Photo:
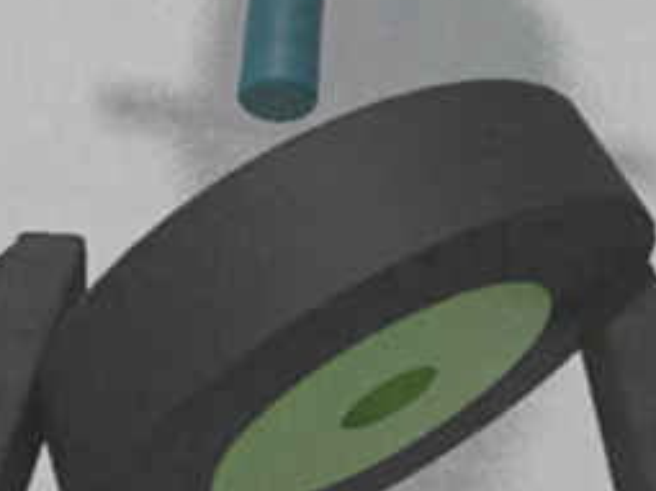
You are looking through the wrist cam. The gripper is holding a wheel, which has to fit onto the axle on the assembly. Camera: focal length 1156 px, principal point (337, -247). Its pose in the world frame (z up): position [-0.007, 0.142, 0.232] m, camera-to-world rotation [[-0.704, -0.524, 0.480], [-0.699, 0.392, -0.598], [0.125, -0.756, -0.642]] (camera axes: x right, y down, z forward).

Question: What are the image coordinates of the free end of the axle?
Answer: (277, 104)

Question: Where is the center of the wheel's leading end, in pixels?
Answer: (328, 268)

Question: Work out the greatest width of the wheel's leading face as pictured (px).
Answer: 615

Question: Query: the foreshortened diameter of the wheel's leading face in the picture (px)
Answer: 233

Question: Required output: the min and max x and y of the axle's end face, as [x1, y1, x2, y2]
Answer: [242, 85, 312, 122]

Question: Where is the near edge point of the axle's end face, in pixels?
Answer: (277, 85)

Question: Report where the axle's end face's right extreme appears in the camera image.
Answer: (312, 106)

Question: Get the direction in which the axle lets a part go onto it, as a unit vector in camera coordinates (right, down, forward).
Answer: [0.04, -0.68, 0.73]

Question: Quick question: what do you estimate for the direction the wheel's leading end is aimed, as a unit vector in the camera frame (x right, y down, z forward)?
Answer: [-0.43, -0.61, 0.66]

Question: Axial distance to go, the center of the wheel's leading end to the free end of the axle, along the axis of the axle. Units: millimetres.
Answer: 18.7 mm

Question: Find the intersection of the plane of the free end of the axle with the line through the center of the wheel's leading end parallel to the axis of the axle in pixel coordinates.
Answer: (337, 82)

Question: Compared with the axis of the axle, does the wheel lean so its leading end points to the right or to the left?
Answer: Left

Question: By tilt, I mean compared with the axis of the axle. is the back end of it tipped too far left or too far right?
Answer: right

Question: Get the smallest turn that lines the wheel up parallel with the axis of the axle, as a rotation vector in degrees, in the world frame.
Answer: [-2, -3, -28]

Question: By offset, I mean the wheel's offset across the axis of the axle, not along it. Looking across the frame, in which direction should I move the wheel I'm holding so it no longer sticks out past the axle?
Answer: To the left.

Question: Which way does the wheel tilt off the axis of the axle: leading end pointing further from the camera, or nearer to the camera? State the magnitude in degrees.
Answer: 2° further

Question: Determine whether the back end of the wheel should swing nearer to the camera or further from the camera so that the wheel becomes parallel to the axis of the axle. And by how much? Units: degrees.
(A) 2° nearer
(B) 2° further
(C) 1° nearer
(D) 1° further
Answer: B

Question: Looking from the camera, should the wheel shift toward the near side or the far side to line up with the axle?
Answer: Far side
